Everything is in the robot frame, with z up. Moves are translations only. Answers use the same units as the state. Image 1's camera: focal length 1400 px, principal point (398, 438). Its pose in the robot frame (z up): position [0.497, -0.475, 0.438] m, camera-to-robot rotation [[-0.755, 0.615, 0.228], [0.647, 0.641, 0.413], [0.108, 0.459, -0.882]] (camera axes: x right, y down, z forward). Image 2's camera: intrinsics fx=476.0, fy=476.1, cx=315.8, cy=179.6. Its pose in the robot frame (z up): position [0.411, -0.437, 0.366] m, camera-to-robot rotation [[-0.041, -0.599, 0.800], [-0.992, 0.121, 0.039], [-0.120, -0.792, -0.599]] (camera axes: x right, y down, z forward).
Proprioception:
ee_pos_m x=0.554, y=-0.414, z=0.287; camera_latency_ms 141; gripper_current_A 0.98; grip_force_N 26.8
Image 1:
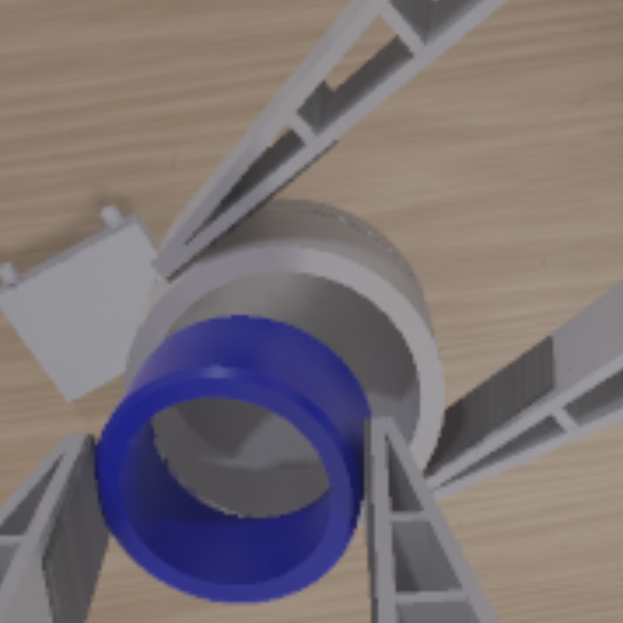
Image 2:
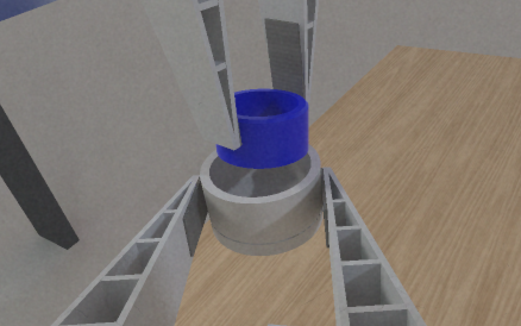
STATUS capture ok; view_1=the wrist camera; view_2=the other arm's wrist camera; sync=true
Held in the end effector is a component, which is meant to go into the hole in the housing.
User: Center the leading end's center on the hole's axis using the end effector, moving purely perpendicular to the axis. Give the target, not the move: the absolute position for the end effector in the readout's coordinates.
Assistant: x=0.549, y=-0.413, z=0.287

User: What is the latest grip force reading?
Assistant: 26.8 N
